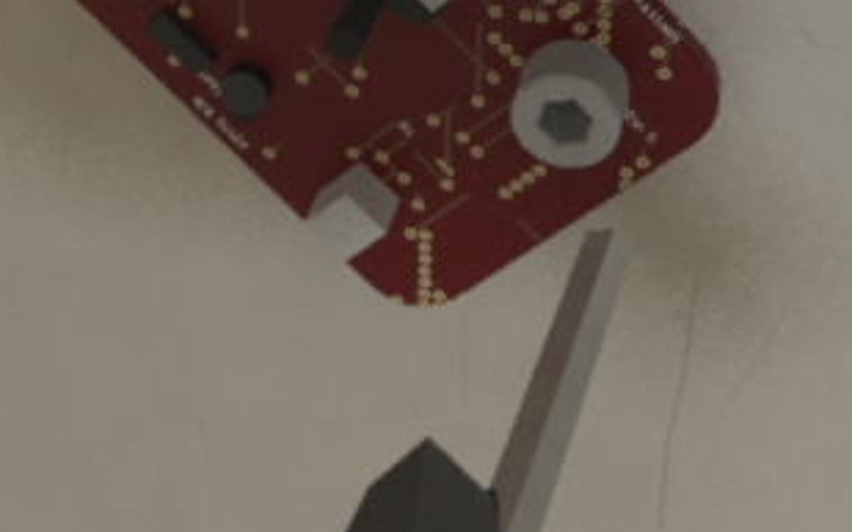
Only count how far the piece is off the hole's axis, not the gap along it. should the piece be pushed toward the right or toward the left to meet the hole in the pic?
toward the left
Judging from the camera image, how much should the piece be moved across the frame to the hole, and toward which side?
6.2 mm toward the left
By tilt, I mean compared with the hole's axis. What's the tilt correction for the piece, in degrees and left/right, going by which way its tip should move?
4° left
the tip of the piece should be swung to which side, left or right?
left
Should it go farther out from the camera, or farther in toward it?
Farther out from the camera, 5.4 mm.
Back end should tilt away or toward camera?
away
